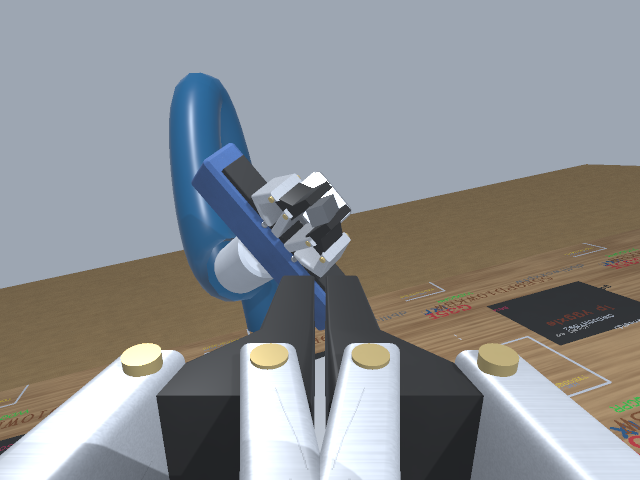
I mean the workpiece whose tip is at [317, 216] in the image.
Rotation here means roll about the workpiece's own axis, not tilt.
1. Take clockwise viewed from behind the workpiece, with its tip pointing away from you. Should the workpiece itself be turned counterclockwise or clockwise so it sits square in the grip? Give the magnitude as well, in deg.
clockwise, 20°

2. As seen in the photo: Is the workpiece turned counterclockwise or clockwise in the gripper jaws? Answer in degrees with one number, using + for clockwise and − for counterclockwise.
20

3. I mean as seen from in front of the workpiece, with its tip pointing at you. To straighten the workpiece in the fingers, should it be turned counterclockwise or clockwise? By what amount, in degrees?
counterclockwise, 20°

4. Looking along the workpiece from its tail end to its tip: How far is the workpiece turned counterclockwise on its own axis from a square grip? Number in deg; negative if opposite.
20
